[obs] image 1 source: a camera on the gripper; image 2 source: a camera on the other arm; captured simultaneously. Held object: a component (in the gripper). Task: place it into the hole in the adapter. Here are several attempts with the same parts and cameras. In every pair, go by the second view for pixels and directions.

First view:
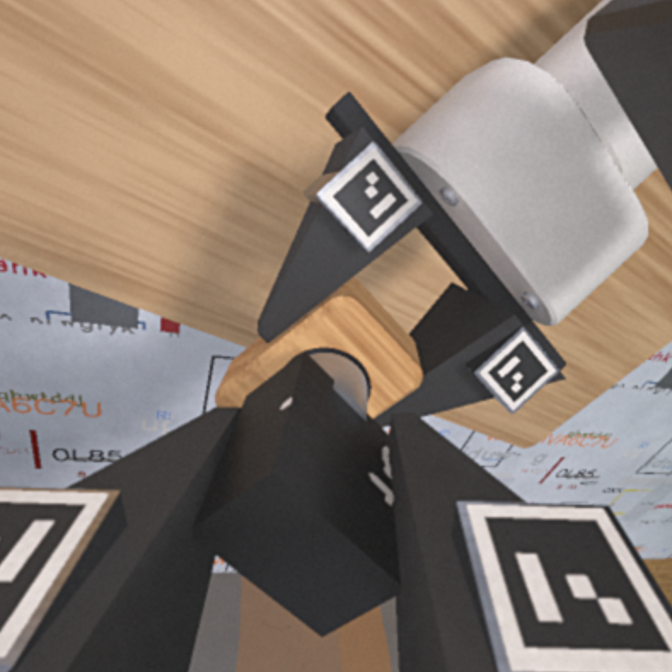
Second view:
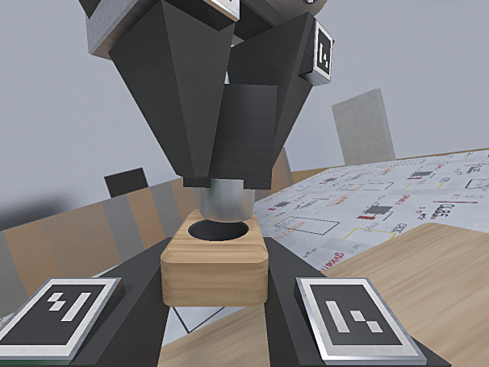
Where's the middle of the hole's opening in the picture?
[218, 227]

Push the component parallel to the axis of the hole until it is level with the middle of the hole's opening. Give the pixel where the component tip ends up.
[226, 231]

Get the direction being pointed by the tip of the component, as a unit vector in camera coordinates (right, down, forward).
[-0.04, 0.99, 0.13]

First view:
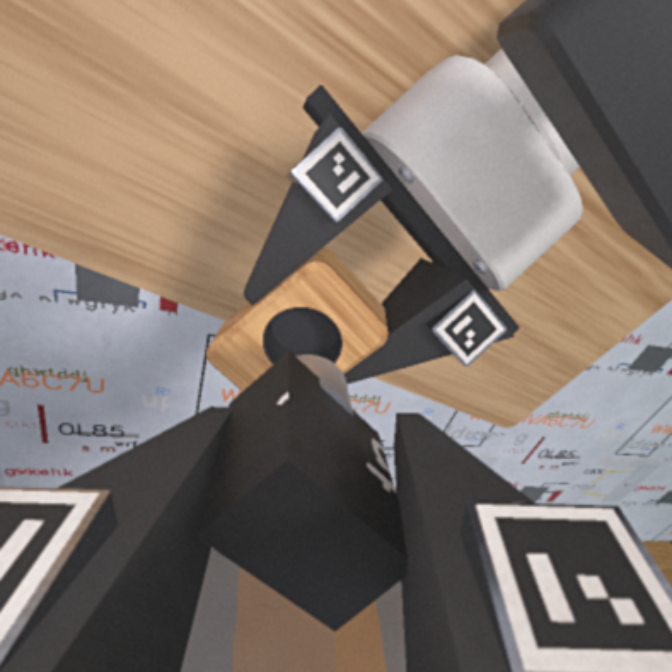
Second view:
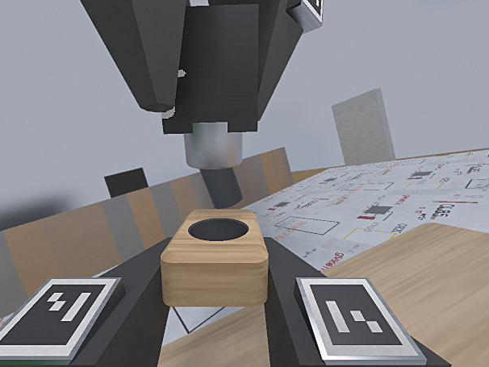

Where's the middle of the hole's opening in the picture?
[218, 227]

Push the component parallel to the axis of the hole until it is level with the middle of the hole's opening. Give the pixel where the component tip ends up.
[215, 232]

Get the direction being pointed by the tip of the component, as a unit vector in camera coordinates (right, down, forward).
[0.03, 0.96, 0.28]

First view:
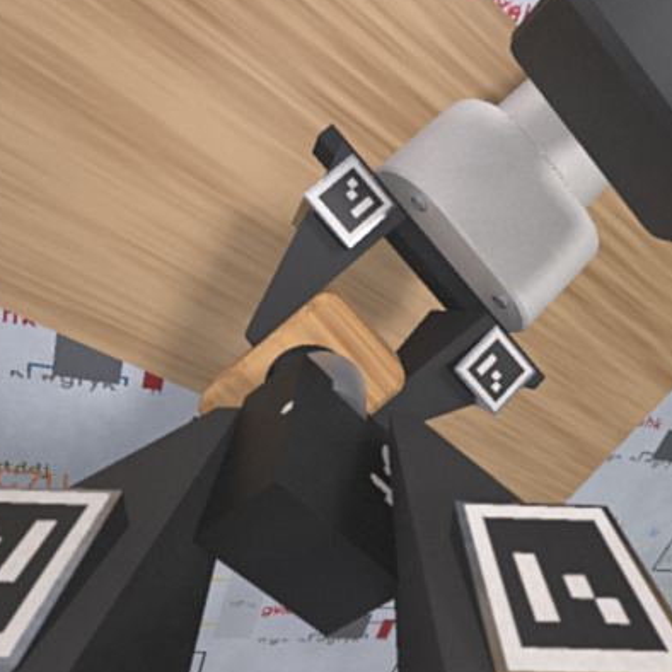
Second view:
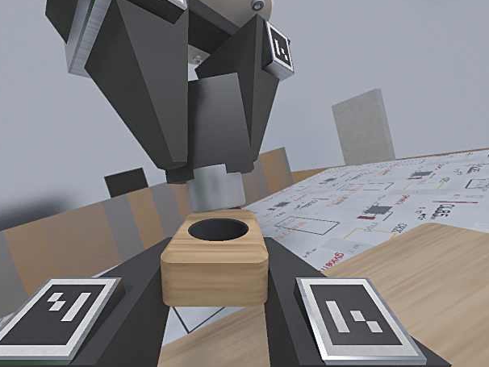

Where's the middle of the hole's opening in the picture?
[218, 227]

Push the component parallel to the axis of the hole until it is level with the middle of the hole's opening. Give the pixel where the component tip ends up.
[219, 234]

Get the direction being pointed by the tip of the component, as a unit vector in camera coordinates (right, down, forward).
[0.17, 0.98, -0.06]

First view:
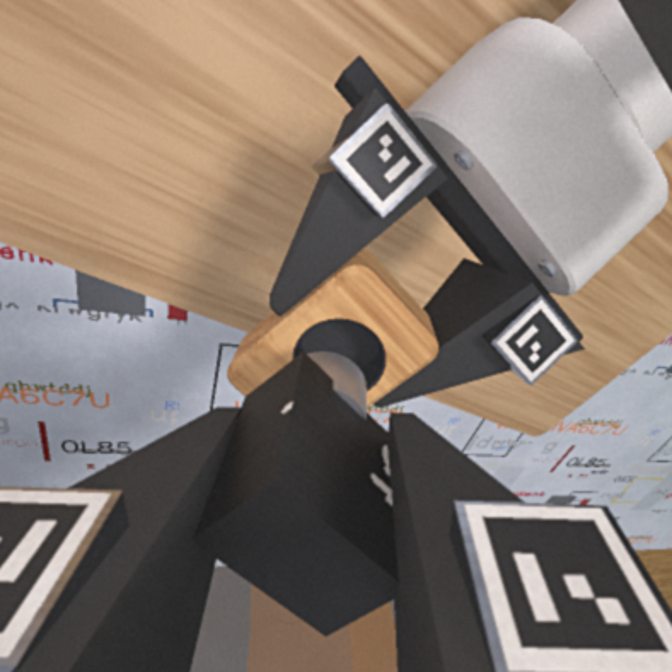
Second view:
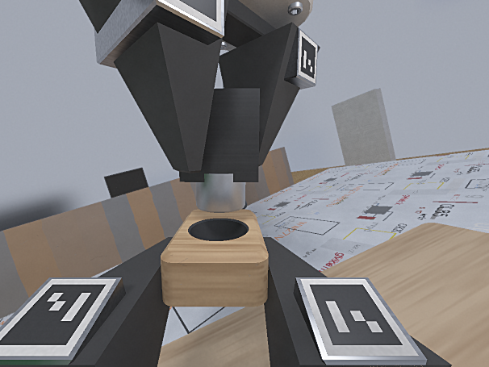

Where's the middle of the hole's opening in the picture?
[218, 227]

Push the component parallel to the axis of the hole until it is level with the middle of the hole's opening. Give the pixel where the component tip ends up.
[221, 224]

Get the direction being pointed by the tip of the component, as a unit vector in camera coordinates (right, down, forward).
[0.00, 0.99, 0.13]

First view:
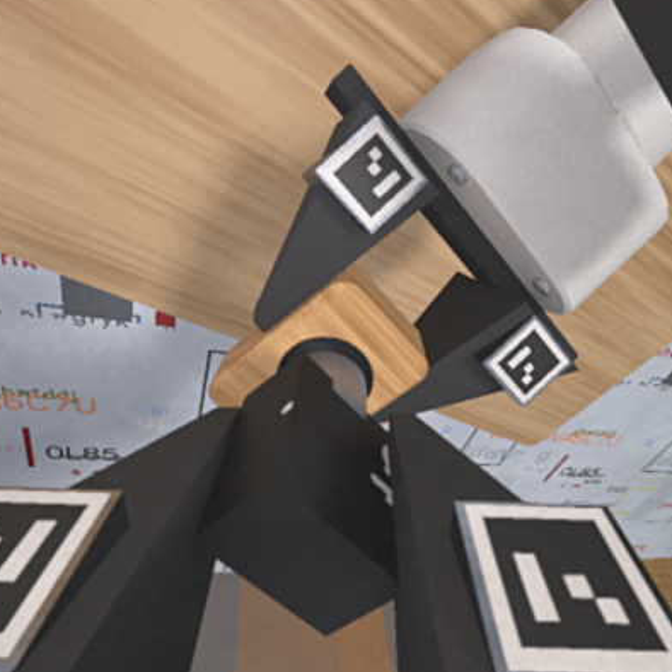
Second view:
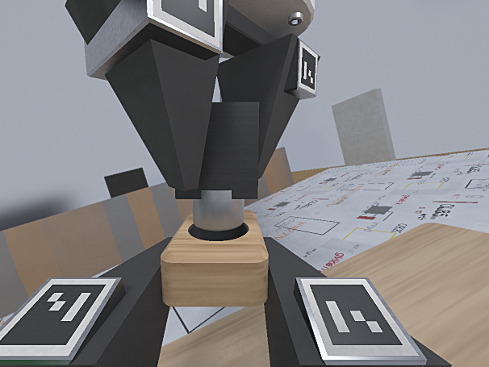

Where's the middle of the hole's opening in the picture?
[218, 227]

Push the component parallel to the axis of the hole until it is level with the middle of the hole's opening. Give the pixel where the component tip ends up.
[218, 227]

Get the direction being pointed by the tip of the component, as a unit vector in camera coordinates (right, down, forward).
[0.00, 0.99, 0.13]
